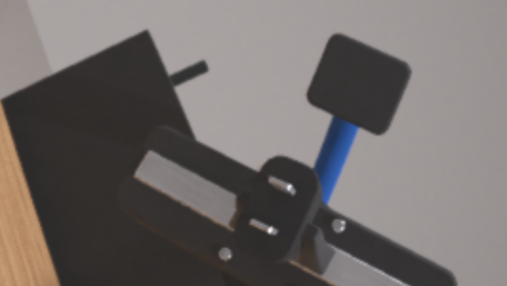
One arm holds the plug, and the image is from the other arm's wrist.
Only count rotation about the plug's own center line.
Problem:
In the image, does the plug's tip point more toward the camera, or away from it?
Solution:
Toward
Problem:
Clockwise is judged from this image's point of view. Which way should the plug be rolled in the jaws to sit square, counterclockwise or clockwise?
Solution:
Clockwise
